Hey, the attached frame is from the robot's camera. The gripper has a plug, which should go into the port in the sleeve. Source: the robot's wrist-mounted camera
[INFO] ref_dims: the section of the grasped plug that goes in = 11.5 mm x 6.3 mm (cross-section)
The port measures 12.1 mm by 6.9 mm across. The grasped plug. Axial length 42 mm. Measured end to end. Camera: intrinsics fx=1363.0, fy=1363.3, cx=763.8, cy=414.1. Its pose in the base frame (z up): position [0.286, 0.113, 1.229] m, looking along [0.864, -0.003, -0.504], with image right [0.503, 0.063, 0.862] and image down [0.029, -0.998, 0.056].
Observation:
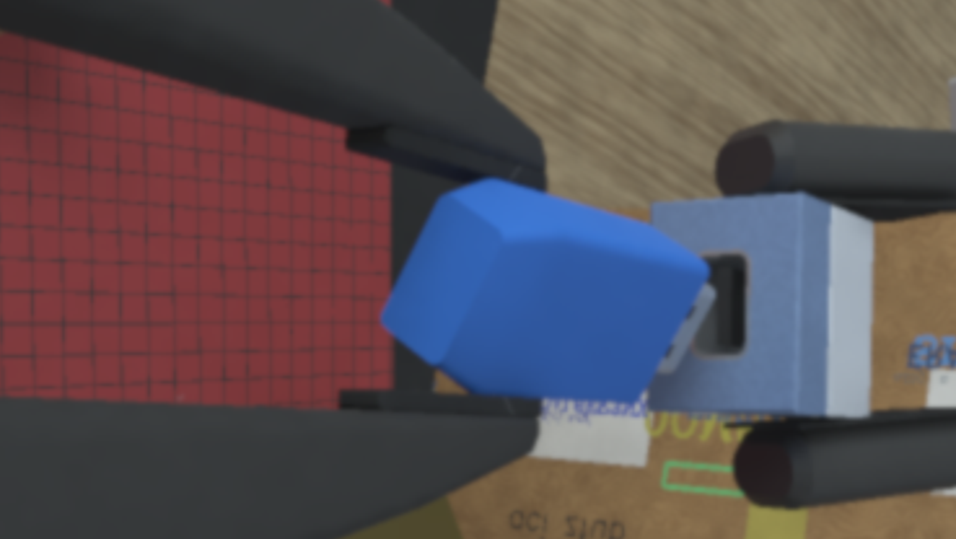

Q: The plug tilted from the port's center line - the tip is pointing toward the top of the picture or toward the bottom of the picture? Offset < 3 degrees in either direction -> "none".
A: none
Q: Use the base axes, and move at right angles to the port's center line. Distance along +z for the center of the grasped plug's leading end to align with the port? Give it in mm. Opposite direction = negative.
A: 3
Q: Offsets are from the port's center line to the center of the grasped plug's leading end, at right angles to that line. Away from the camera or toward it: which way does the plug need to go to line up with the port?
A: toward
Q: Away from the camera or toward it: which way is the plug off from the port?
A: away
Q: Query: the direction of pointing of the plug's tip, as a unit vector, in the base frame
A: [1.00, 0.00, -0.08]
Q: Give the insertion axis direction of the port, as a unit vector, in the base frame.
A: [1.00, 0.00, -0.08]
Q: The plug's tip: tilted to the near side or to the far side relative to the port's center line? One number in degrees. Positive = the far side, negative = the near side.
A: 0
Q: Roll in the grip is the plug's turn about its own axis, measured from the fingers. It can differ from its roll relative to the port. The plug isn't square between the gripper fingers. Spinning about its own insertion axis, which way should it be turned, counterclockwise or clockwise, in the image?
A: counterclockwise
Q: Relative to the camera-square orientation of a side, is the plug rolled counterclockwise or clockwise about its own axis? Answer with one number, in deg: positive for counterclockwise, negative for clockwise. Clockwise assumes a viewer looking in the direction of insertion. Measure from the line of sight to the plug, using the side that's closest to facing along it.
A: -22
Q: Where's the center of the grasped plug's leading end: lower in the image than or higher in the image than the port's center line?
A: Lower
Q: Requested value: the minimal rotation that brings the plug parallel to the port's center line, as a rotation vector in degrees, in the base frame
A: [0, 0, 0]
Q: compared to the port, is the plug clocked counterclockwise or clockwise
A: clockwise
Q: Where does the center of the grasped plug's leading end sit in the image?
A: (675, 320)
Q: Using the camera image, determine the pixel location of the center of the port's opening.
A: (720, 304)
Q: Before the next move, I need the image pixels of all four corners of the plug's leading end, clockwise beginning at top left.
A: (679, 264), (719, 291), (671, 376), (632, 349)
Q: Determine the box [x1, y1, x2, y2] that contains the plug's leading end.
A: [632, 264, 719, 376]
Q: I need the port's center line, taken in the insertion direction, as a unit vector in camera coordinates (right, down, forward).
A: [0.43, 0.02, 0.90]
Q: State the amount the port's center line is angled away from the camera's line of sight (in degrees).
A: 28
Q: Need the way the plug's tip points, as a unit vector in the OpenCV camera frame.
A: [0.43, 0.02, 0.90]
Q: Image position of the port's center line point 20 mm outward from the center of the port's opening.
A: (634, 286)
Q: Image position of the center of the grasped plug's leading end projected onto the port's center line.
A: (697, 299)
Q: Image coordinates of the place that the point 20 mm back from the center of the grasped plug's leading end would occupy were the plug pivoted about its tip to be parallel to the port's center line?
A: (580, 304)
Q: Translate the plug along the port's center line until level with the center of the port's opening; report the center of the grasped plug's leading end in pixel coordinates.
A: (699, 325)
